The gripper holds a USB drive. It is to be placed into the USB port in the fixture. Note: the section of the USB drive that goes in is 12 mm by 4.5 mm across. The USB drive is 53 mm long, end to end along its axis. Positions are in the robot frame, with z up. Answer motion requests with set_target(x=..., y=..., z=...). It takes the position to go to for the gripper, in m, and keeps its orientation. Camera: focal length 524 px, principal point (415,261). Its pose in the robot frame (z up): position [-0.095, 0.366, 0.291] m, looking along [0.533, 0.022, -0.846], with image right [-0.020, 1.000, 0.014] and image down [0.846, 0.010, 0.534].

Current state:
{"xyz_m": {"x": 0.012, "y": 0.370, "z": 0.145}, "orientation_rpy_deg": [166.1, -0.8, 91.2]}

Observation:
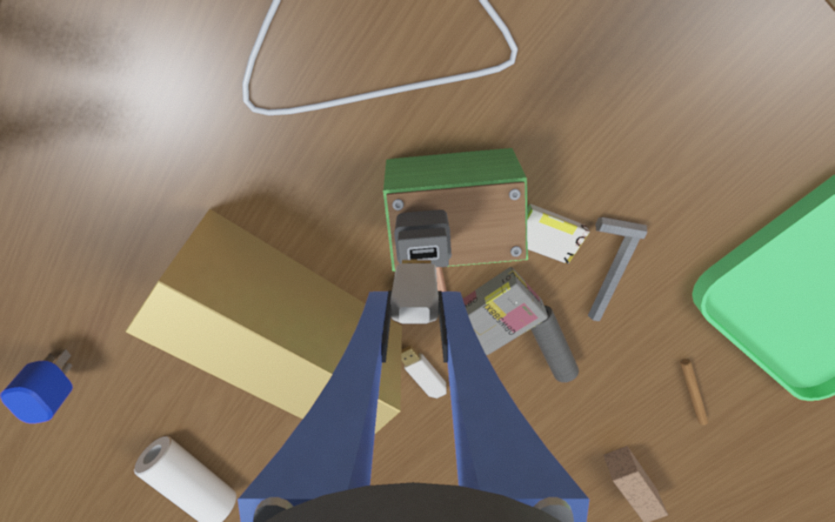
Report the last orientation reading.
[166.1, -0.8, 91.2]
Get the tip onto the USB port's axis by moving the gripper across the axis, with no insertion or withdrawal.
set_target(x=0.016, y=0.373, z=0.146)
